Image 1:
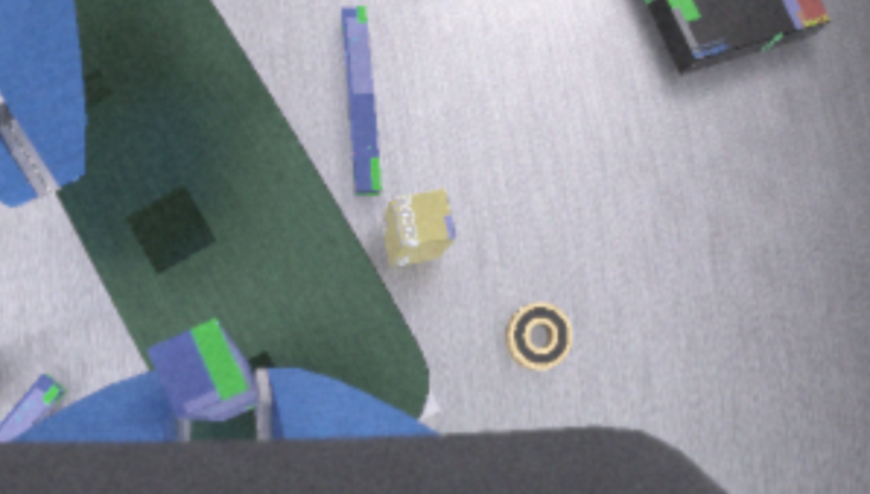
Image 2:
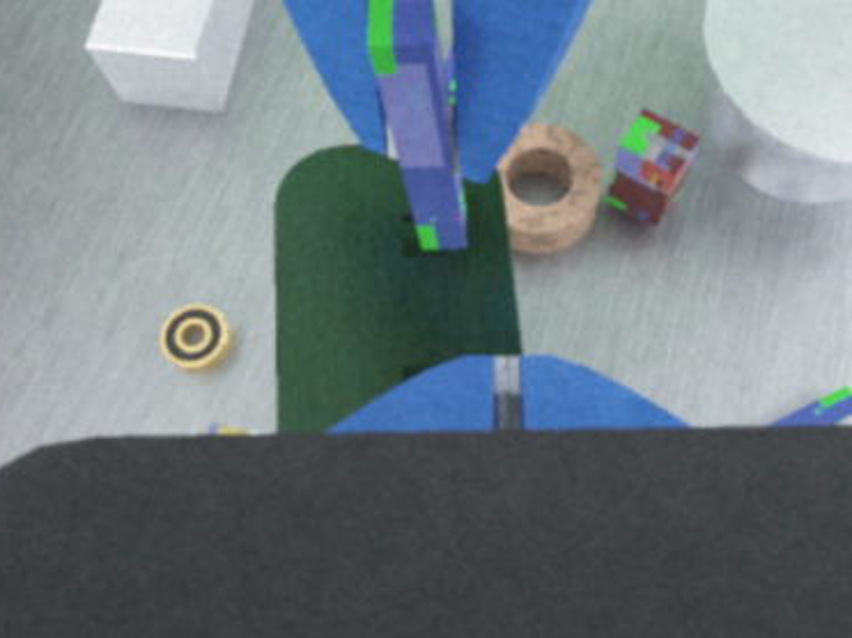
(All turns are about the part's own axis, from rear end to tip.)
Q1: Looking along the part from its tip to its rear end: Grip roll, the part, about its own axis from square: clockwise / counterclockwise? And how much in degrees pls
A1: Clockwise, 23 degrees

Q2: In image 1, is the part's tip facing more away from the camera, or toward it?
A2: Away

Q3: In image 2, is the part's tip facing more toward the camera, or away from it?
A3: Away
